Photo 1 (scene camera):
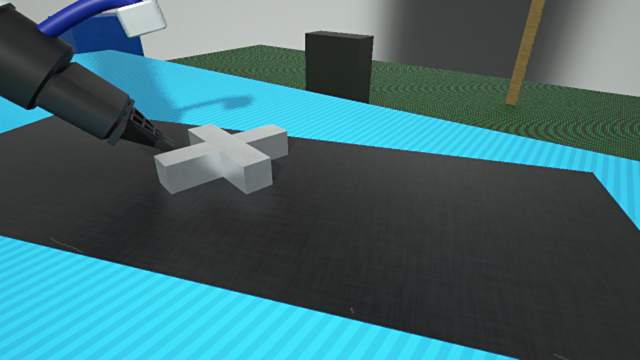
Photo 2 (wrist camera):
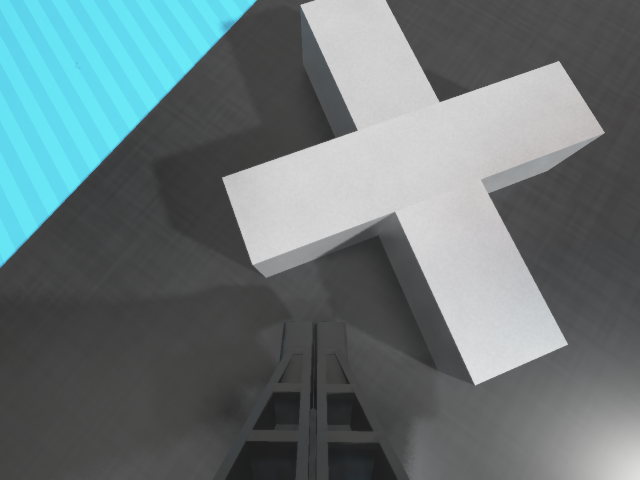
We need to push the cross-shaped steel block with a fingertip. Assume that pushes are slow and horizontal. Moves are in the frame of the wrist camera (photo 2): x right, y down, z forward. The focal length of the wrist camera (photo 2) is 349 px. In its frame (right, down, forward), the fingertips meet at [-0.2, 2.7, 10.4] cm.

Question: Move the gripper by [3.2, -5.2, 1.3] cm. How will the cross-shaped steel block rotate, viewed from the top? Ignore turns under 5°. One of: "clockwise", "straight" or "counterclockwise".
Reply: straight

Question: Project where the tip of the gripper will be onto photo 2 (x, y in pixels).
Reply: [410, 167]

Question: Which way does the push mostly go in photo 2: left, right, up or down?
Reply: up

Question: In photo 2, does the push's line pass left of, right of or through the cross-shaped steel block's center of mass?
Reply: Through it
